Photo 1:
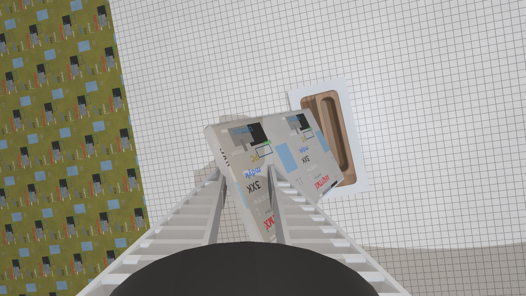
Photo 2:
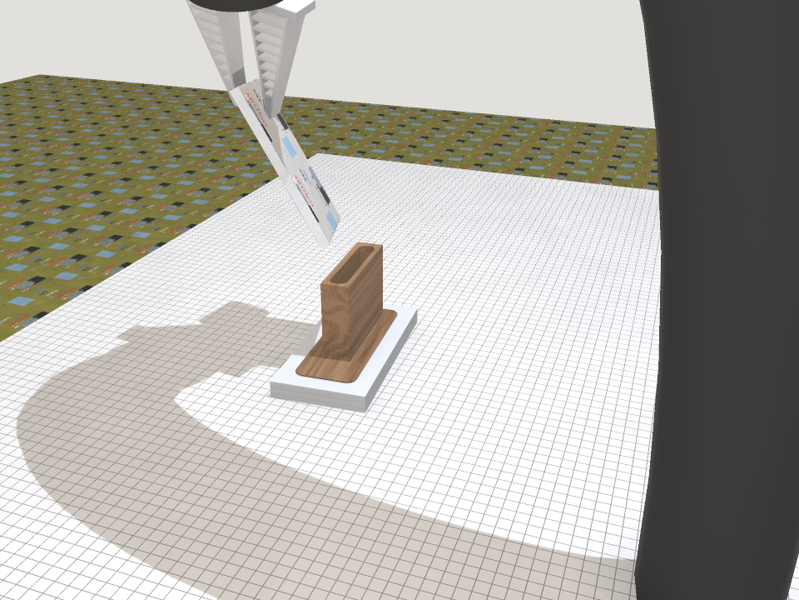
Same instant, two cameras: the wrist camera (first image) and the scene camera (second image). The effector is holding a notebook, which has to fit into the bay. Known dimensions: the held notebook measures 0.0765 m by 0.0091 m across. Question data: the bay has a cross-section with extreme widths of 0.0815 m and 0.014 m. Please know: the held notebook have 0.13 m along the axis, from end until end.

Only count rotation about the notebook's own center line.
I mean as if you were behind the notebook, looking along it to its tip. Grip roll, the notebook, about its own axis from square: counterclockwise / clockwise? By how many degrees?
Counterclockwise, 34°
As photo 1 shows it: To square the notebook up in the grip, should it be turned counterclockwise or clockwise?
Clockwise
